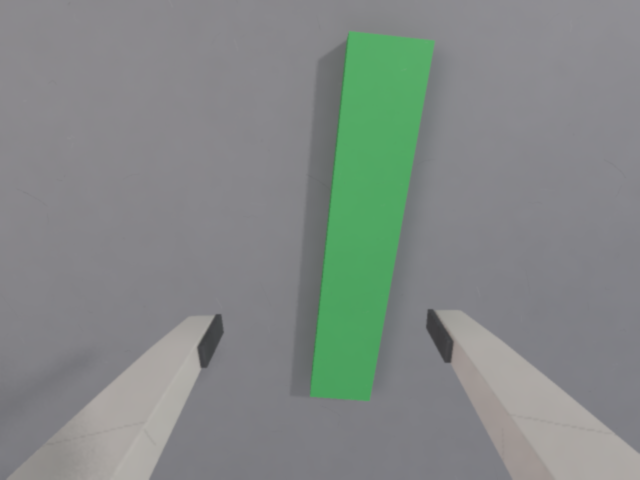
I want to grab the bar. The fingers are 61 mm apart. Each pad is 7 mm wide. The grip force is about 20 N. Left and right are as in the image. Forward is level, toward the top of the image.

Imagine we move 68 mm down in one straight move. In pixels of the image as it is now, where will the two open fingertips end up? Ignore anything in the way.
(261, 246) and (383, 243)

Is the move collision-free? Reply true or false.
true
